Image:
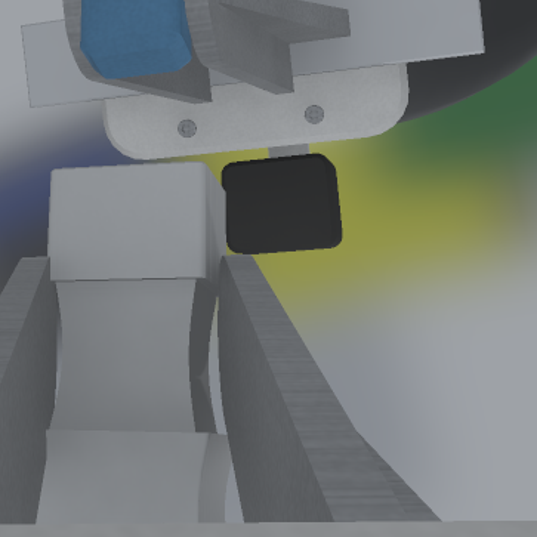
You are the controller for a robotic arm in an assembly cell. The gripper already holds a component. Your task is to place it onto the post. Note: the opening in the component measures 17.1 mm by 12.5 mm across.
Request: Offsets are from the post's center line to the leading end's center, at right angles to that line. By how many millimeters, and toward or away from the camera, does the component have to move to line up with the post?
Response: 4 mm away from the camera.

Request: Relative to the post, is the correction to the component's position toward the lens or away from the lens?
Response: Away from the lens

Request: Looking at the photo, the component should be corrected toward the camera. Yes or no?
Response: No

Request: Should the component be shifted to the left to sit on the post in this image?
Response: Yes

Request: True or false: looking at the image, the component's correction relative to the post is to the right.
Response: False

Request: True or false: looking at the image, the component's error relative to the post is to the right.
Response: True

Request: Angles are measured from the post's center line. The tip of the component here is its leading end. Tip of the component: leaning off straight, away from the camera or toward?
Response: Toward

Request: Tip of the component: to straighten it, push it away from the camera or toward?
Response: Away

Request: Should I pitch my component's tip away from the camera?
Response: Yes.
